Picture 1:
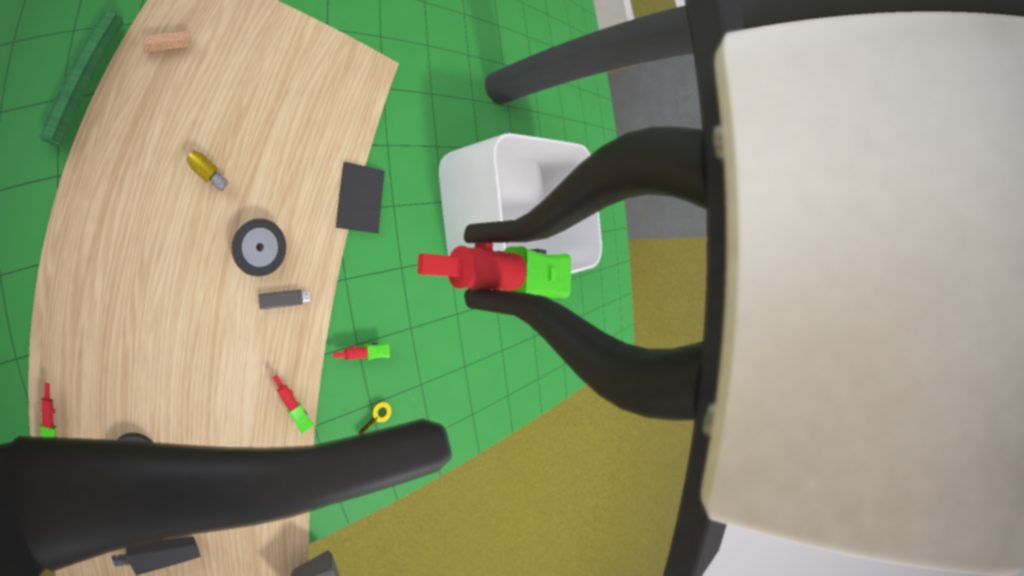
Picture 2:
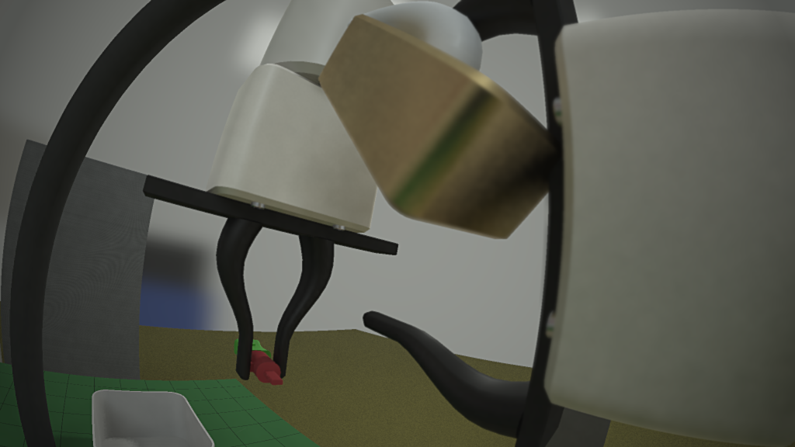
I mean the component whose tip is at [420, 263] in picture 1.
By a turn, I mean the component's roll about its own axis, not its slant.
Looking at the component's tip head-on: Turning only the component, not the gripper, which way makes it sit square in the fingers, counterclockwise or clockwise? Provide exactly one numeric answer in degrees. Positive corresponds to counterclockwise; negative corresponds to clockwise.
-2

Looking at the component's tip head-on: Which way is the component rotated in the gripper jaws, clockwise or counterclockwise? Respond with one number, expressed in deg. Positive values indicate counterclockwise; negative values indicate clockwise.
2

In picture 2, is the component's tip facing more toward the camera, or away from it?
Toward

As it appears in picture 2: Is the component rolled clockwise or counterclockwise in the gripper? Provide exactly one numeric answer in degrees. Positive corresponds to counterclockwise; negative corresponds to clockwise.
2

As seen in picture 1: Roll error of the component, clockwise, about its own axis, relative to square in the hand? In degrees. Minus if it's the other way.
-2
